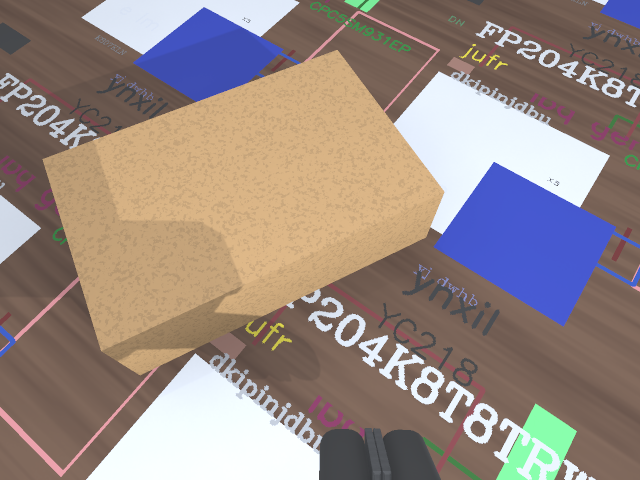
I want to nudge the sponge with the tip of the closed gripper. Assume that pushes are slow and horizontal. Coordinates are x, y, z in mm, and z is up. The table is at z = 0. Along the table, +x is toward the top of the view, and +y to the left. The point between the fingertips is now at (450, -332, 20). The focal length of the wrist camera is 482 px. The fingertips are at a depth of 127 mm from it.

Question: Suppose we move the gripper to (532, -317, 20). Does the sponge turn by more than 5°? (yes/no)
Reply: yes
